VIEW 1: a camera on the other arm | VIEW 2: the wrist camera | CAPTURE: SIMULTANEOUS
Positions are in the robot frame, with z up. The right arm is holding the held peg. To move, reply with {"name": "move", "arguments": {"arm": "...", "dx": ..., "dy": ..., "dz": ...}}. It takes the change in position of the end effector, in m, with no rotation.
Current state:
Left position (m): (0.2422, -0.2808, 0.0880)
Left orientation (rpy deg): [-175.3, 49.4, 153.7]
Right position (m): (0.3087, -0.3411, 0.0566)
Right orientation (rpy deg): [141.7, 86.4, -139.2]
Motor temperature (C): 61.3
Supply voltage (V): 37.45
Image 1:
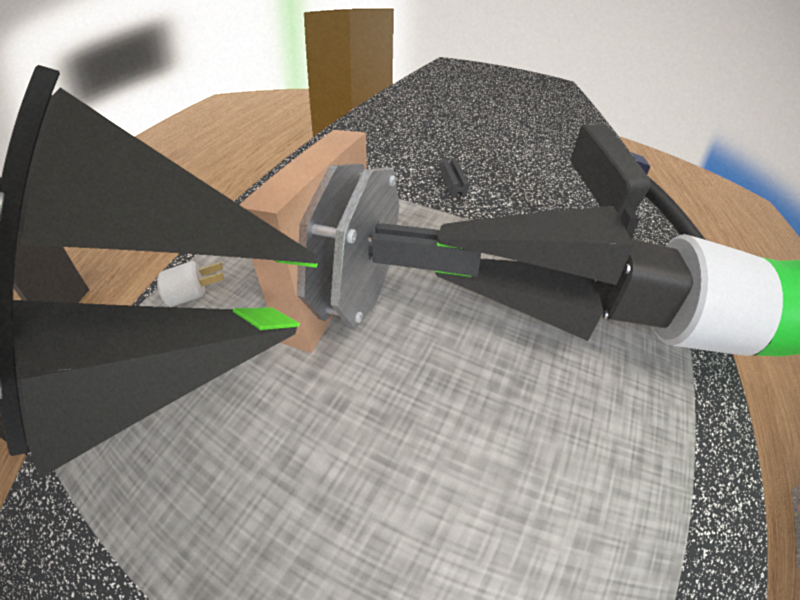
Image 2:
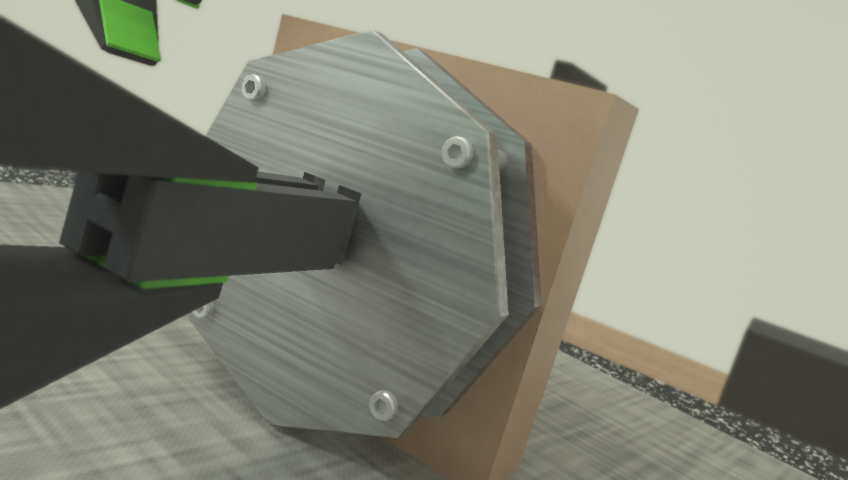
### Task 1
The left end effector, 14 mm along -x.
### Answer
{"name": "move", "arguments": {"arm": "left", "dx": -0.0140, "dy": 0.0000, "dz": 0.0000}}
